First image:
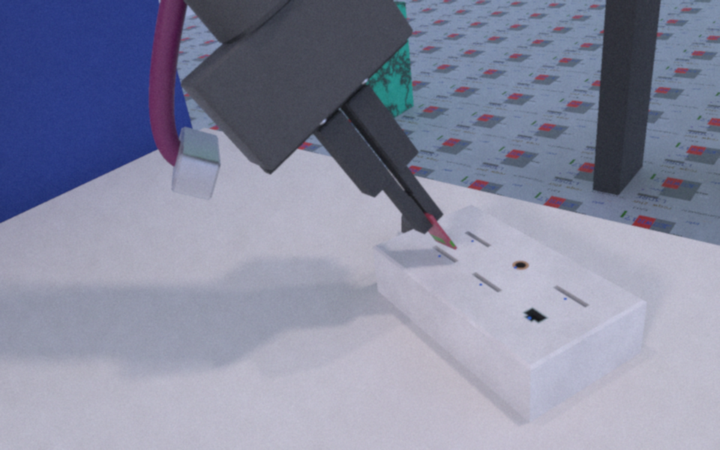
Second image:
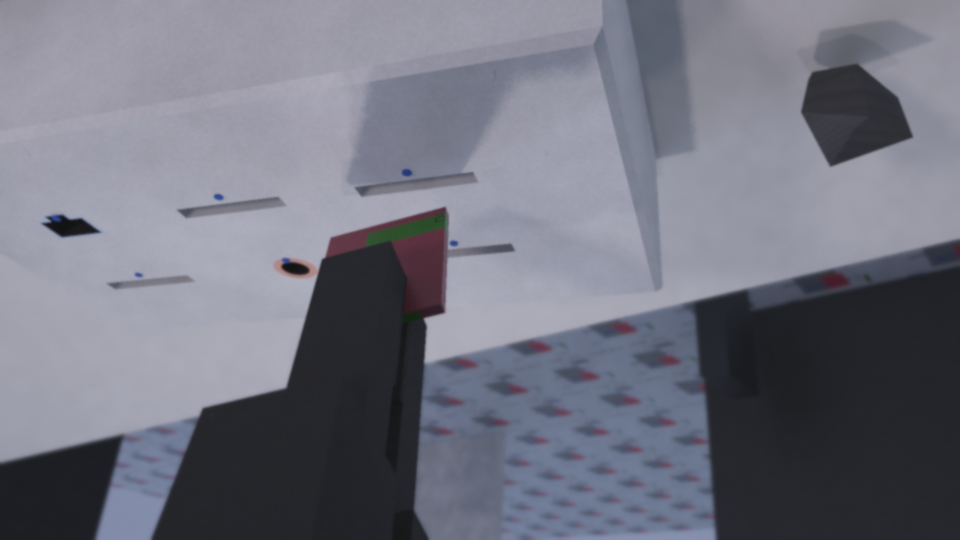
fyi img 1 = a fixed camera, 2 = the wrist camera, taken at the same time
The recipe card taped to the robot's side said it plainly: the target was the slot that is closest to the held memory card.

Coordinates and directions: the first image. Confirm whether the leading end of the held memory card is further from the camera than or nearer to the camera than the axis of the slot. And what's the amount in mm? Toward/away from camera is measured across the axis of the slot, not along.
Nearer, 4.0 mm
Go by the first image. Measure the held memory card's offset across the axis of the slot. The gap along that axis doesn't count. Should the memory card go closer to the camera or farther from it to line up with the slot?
Farther
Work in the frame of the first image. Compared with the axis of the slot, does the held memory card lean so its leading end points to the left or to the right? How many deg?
Right, 28.3°
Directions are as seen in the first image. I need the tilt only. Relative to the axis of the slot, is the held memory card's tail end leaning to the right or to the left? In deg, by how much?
Left, 28.3°
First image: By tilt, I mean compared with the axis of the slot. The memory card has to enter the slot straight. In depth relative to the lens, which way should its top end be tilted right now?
Away from the lens
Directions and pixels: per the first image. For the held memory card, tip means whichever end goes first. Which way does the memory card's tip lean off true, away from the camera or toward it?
Away
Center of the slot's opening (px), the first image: (445, 253)
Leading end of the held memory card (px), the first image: (446, 244)
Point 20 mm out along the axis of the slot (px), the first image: (443, 229)
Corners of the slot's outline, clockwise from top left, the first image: (431, 247), (436, 245), (458, 260), (454, 262)
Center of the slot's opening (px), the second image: (415, 184)
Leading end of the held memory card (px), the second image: (389, 226)
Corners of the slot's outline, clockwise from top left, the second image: (353, 187), (473, 171), (478, 182), (361, 196)
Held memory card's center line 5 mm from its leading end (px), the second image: (387, 239)
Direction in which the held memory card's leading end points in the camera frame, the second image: [-0.01, -0.56, 0.83]
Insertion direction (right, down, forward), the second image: [0.06, -0.89, 0.46]
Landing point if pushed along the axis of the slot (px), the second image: (394, 183)
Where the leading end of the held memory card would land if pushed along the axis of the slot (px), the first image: (447, 256)
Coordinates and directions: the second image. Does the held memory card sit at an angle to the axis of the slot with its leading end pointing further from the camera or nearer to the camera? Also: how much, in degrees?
Further, 28.9°
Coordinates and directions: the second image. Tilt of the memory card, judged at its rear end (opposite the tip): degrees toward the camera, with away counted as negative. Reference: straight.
28.9°
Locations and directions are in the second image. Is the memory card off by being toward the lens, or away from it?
Away from the lens, 0.7 mm.
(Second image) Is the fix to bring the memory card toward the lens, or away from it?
Toward the lens, 0.7 mm.
